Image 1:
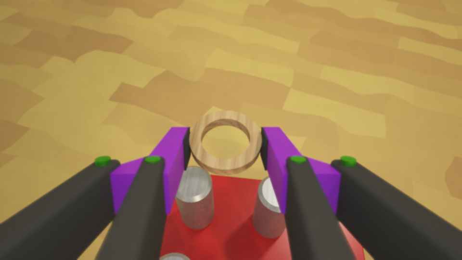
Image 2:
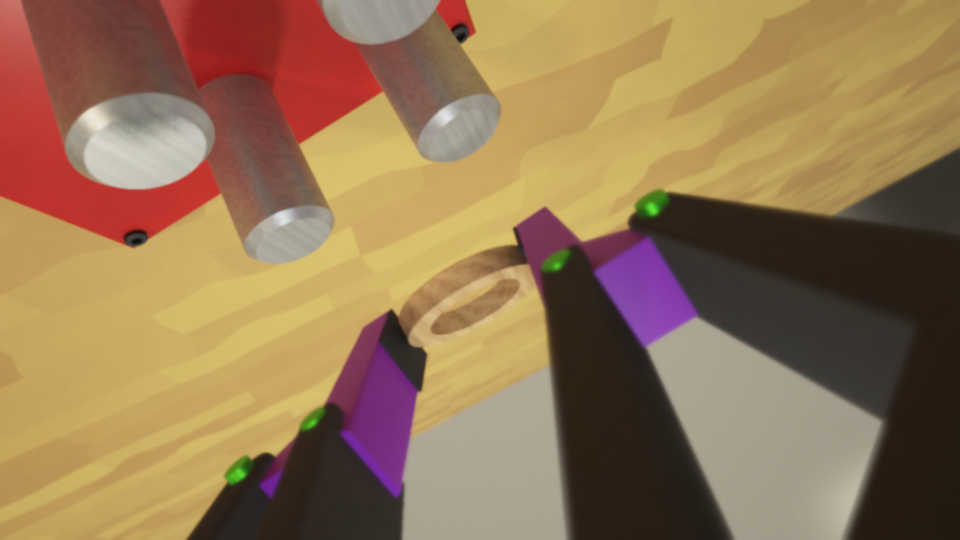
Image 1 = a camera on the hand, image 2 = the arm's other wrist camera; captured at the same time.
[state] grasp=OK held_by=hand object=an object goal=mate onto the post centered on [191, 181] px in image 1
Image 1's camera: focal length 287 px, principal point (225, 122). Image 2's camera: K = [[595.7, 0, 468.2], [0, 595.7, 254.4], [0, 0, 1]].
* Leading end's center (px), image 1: (225, 144)
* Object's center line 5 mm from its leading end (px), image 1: (225, 138)
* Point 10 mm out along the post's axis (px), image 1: (189, 172)
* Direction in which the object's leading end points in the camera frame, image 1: [0.00, 0.63, 0.78]
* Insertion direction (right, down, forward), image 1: [0.00, 0.63, 0.78]
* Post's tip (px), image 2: (464, 136)
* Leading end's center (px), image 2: (464, 287)
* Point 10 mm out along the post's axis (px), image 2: (485, 169)
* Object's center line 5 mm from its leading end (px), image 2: (475, 306)
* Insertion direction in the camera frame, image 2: [-0.47, -0.81, 0.36]
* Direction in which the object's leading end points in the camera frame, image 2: [-0.47, -0.81, 0.36]
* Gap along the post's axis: 29 mm
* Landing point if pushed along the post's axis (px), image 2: (407, 186)
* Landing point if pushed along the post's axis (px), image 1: (225, 174)

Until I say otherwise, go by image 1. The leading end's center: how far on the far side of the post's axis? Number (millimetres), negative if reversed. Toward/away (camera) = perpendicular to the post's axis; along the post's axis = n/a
2

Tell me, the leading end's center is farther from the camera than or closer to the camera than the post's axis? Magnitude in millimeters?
2 mm farther

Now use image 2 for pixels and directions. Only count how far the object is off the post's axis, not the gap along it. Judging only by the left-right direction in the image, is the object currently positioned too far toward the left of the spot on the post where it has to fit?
Yes

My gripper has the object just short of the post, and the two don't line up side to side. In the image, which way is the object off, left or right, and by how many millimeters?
Left, 17 mm
